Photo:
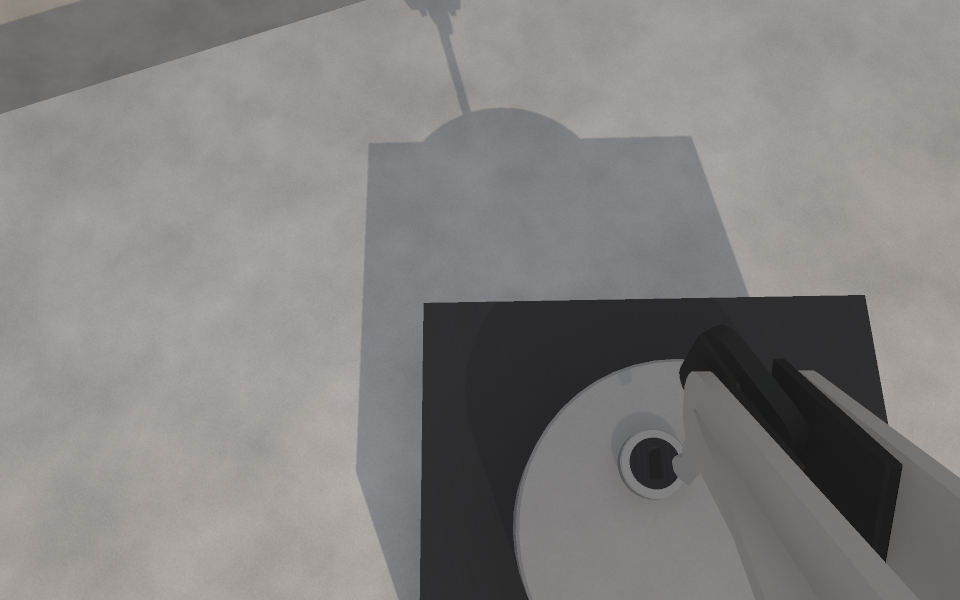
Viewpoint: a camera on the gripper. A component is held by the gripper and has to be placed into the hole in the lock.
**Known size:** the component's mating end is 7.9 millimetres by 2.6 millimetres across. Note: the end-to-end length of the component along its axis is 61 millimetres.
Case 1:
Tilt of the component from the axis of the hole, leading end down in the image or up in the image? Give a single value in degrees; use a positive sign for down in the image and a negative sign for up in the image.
12
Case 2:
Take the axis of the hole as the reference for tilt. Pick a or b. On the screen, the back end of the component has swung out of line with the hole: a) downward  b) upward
b
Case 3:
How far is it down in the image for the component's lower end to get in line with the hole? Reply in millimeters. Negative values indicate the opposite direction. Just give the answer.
-3.5
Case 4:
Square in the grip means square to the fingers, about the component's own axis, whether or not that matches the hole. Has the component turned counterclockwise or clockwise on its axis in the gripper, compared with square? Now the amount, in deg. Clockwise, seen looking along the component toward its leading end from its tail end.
27° counterclockwise
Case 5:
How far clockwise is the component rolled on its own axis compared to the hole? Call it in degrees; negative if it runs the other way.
-27
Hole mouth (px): [655, 463]
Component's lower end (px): [680, 472]
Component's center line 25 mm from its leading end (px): [707, 440]
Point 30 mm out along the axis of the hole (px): [682, 453]
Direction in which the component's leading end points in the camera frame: [0.01, 0.49, 0.87]
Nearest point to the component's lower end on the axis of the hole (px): [669, 457]
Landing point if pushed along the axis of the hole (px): [665, 476]
